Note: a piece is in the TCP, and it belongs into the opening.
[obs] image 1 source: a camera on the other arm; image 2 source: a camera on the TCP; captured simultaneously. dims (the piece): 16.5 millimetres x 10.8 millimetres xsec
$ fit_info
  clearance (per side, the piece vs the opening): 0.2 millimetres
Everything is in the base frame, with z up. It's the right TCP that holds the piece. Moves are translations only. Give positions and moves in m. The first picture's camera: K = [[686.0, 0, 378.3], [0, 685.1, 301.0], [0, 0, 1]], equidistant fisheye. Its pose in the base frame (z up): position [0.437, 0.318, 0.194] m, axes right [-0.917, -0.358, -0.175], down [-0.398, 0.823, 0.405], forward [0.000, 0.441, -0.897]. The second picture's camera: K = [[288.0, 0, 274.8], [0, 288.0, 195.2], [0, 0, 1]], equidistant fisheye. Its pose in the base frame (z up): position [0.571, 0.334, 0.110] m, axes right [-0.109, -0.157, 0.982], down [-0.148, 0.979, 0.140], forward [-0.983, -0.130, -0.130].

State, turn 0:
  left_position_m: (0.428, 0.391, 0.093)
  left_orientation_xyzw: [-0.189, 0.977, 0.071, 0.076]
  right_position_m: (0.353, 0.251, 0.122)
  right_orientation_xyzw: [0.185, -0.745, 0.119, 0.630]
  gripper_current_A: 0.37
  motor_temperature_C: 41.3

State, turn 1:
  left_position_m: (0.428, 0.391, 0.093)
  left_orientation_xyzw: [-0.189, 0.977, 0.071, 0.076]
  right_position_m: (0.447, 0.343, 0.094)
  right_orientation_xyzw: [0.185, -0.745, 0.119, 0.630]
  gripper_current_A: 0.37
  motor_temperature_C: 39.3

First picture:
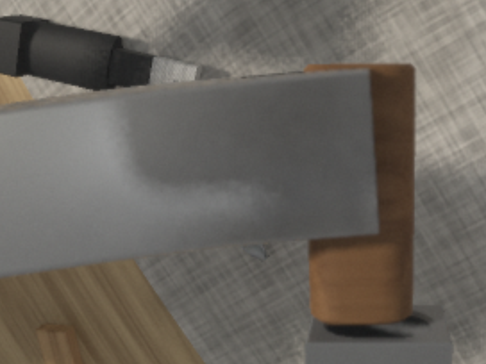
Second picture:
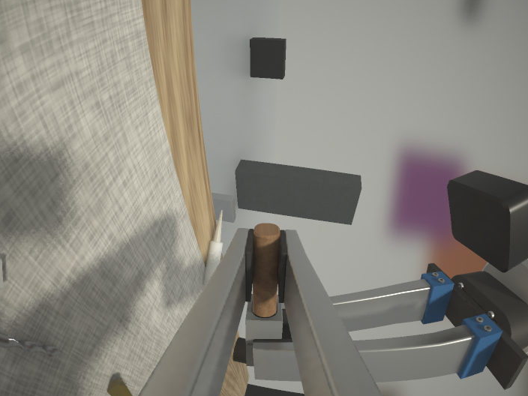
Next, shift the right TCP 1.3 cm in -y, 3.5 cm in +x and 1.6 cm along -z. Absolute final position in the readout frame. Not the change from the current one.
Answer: (0.482, 0.330, 0.078)
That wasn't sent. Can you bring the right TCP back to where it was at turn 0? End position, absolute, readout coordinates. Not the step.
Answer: (0.353, 0.251, 0.122)
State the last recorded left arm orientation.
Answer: [-0.189, 0.977, 0.071, 0.076]
